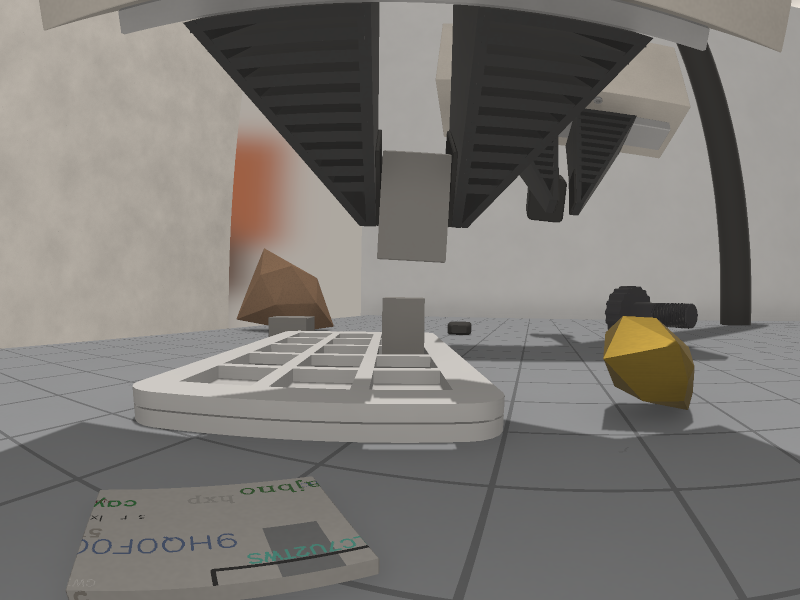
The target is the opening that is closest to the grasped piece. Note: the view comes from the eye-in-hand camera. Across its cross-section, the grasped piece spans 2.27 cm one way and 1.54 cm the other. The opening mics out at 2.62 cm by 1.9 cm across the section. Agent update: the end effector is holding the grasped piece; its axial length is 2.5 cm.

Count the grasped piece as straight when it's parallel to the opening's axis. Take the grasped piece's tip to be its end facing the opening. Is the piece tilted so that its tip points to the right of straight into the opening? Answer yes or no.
no
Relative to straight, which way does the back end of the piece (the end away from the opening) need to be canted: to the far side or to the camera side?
Far side
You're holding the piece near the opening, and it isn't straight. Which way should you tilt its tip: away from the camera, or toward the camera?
toward
